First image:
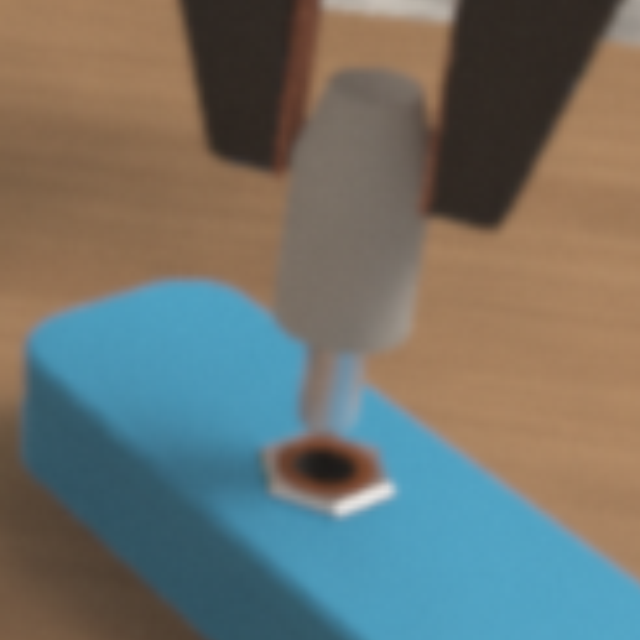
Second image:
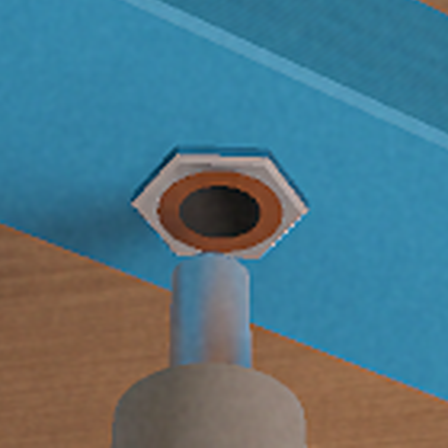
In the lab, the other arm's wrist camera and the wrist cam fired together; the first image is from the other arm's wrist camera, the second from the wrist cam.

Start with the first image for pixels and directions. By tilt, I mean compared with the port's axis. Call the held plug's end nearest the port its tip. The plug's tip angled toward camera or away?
toward
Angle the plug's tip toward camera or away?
away
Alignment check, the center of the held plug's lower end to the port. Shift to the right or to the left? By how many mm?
0.6 mm right
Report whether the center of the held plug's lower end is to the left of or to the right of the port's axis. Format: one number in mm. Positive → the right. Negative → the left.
-0.6
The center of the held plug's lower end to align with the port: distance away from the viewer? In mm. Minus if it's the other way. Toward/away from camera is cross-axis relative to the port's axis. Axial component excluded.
-0.1
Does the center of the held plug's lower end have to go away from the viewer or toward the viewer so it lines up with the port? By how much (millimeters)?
0.1 mm toward
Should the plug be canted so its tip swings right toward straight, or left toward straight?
Right
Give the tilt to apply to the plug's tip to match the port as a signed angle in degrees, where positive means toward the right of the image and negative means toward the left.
+2°
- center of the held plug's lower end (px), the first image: (324, 423)
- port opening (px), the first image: (325, 466)
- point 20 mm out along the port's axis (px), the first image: (348, 278)
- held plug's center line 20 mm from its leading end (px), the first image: (354, 228)
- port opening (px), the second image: (220, 212)
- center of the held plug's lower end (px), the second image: (210, 268)
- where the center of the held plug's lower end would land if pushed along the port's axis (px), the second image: (212, 212)
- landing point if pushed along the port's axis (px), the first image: (318, 465)
